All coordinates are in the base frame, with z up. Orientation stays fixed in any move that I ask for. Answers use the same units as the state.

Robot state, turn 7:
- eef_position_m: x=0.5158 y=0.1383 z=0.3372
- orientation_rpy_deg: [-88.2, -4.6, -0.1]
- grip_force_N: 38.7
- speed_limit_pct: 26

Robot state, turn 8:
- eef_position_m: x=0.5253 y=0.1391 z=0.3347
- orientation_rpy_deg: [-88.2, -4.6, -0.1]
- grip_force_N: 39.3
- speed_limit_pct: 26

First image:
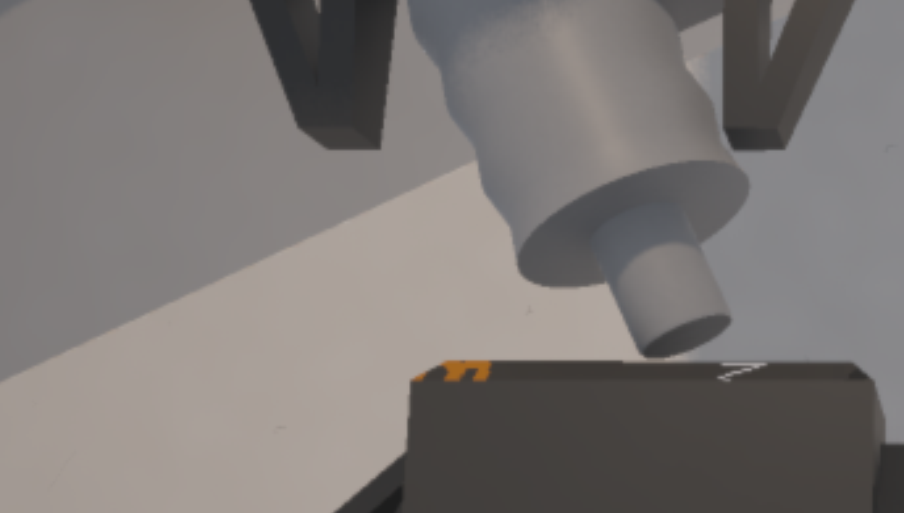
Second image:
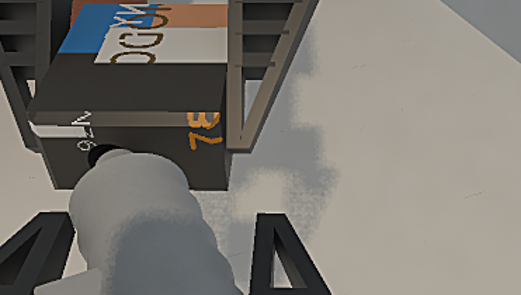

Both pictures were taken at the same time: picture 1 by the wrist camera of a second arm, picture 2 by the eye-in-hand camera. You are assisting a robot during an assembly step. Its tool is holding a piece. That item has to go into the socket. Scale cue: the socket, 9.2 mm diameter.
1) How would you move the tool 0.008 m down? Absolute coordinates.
x=0.5253 y=0.1391 z=0.3267
